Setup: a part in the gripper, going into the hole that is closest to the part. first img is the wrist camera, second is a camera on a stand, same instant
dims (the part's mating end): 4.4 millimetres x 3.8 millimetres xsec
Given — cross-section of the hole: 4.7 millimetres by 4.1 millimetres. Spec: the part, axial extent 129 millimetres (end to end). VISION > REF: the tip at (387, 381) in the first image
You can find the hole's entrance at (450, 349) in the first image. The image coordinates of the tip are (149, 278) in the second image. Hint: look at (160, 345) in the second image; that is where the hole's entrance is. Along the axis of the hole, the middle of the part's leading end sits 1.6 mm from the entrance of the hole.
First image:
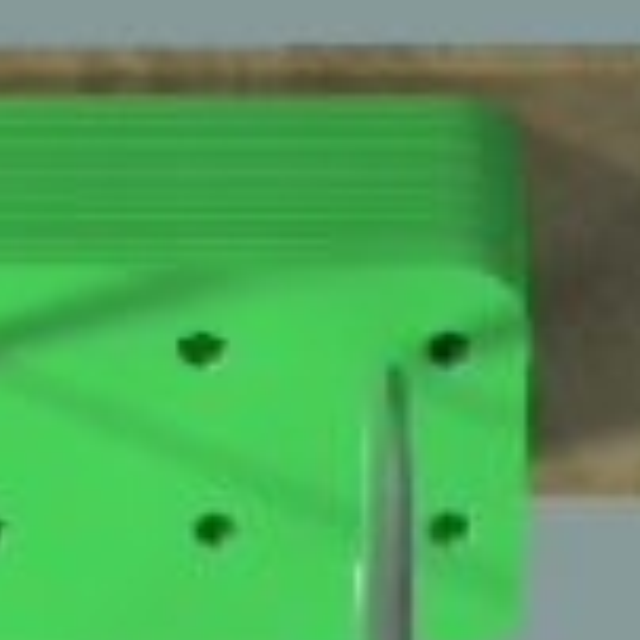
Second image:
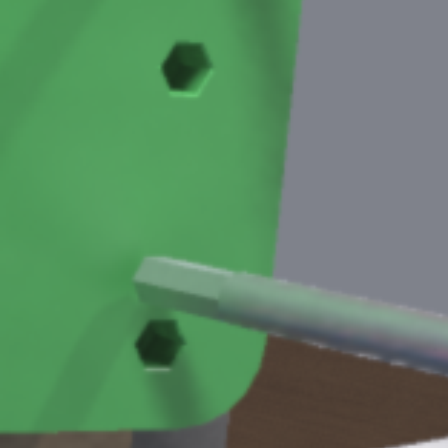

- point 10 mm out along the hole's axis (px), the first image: (451, 420)
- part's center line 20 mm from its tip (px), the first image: (386, 476)
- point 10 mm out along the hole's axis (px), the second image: (219, 368)
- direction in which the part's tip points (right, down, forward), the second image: [-0.58, -0.21, 0.79]
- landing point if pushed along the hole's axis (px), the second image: (140, 275)
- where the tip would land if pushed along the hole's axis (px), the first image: (387, 370)
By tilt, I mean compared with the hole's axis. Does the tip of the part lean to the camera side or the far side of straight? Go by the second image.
It leans to the camera side, by 15°.
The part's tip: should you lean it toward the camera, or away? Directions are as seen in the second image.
away
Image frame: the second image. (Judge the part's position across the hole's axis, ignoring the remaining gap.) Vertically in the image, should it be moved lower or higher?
Lower
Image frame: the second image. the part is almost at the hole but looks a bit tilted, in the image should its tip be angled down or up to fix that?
its tip should be angled up.
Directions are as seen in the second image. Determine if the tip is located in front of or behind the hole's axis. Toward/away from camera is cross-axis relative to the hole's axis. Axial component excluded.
in front
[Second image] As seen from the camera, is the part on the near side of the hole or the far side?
near
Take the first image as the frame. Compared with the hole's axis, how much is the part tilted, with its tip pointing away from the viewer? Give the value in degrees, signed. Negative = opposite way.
16
